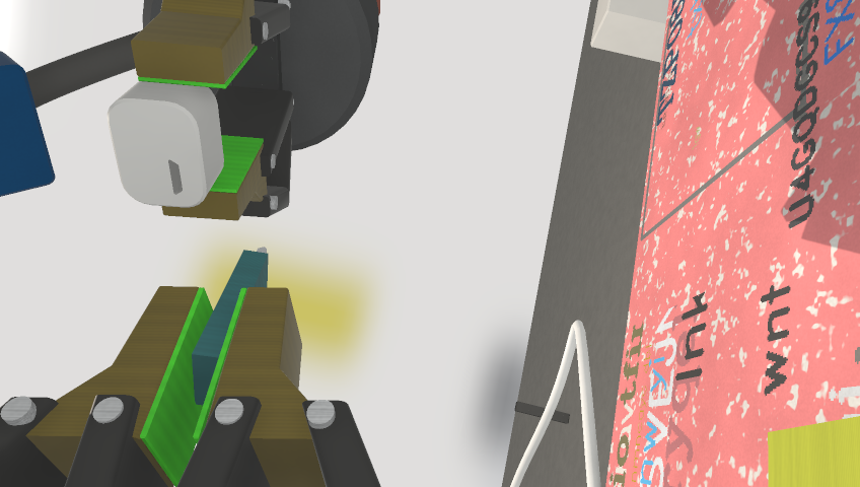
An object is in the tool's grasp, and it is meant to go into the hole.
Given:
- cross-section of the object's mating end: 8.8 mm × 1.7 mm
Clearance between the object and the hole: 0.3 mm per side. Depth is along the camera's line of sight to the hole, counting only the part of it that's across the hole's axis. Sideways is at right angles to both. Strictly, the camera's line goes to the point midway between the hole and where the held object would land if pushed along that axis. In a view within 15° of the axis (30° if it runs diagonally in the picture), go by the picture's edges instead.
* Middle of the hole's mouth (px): [175, 177]
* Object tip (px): [265, 253]
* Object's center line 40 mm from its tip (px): [215, 366]
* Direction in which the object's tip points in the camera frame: [0.01, -0.55, 0.83]
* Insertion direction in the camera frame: [-0.02, -0.57, 0.82]
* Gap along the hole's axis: 0.001 m
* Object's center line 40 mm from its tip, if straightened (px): [222, 368]
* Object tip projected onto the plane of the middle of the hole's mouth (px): [266, 250]

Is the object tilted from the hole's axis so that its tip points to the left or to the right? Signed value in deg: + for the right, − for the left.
2

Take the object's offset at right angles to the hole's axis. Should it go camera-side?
Yes.

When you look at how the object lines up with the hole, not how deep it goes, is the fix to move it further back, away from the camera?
No

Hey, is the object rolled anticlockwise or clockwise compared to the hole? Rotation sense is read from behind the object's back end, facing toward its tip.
Clockwise

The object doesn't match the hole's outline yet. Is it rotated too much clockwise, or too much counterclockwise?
It's rotated too much clockwise.

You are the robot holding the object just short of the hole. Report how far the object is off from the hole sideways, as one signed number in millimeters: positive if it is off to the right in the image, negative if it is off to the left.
+27 mm

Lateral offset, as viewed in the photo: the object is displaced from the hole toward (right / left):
Right
